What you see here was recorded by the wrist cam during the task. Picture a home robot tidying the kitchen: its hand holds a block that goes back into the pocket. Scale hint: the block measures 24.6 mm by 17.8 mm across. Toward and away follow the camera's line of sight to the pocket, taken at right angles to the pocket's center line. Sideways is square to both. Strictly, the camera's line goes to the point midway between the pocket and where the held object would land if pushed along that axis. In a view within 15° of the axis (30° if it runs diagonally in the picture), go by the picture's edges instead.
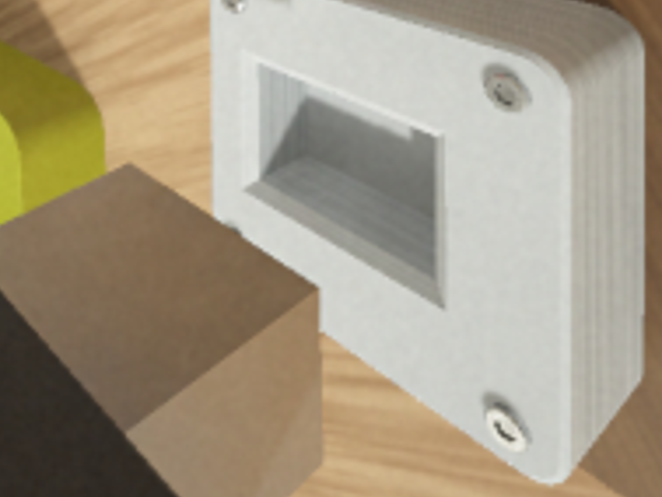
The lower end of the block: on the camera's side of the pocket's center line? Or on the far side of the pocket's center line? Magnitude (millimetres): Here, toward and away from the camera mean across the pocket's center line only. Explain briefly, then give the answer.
Tip at (219, 290), pocket at (330, 164)
Gap along the axis ≈ 34.3 mm
Pushed straight in, it lands at (384, 187)
Its miss has a component of 30.6 px towards the camera
Scale that way ≈ 5.52 px/mm
Offset = 30.6 / 5.52 = 5.5 mm
Answer: camera's side, 5.5 mm
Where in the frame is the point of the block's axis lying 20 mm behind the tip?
(85, 380)
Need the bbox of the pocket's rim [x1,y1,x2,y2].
[250, 65, 428, 286]
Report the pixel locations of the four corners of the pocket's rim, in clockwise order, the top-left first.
(250, 65), (428, 140), (428, 286), (251, 183)
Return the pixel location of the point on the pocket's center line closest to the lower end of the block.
(166, 255)
